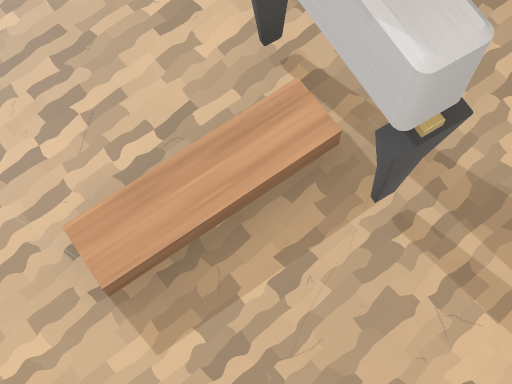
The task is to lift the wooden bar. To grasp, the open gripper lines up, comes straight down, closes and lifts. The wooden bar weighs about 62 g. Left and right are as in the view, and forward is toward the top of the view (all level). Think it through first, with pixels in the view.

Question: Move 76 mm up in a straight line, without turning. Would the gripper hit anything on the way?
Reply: Path of the gripper's tip: (324, 113) to (337, 38)
Height above the table: 6 mm to 82 mm
Nothing is in the way.
Answer: No
